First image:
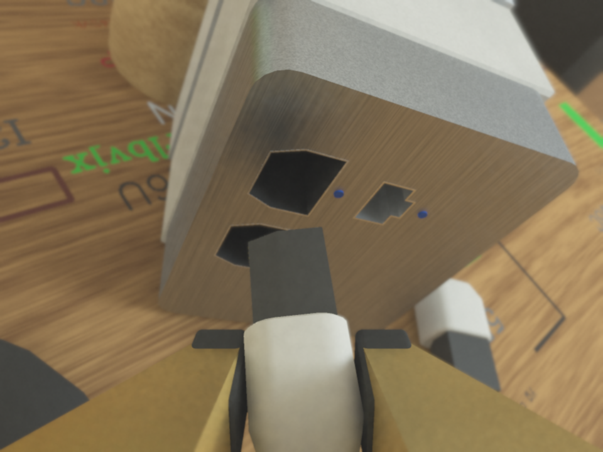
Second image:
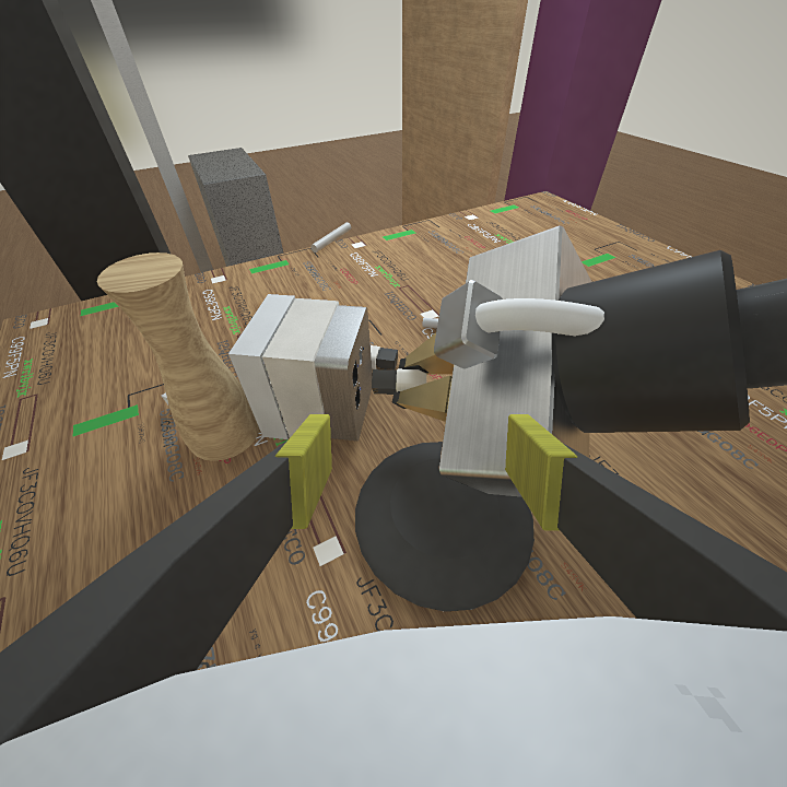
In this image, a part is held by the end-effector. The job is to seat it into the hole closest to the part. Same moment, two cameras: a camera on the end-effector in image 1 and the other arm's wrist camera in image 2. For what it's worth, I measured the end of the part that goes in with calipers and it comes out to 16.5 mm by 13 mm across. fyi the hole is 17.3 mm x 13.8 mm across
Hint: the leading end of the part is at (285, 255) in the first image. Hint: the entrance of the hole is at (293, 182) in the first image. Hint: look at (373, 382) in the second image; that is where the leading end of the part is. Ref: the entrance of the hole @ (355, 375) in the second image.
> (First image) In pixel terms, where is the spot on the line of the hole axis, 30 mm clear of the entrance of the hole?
(302, 328)
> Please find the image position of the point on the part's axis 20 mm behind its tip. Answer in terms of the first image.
(297, 359)
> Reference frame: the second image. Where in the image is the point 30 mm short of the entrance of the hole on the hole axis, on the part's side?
(397, 378)
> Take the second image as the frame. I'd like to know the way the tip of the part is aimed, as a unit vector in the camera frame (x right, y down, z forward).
[-0.99, -0.03, 0.10]
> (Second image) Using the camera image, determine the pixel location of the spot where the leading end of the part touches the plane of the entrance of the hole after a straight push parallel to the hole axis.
(355, 380)
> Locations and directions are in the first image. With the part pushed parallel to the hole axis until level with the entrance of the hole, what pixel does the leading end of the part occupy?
(283, 201)
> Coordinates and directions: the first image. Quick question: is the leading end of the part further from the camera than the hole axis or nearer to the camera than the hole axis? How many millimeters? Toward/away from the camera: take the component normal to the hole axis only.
6 mm further
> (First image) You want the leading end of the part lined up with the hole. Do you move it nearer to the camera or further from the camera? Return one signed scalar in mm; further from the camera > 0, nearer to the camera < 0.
-6
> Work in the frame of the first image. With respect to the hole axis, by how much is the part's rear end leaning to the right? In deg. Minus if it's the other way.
+3
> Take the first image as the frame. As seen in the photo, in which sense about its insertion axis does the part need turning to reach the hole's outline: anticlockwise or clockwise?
clockwise
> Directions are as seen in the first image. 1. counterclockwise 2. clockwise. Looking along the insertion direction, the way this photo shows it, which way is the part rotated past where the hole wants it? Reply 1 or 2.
1
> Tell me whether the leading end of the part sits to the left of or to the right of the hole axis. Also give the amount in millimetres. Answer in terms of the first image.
2 mm left
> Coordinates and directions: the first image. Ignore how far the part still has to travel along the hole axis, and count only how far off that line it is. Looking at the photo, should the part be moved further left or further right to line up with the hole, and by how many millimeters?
Further right, 2 mm
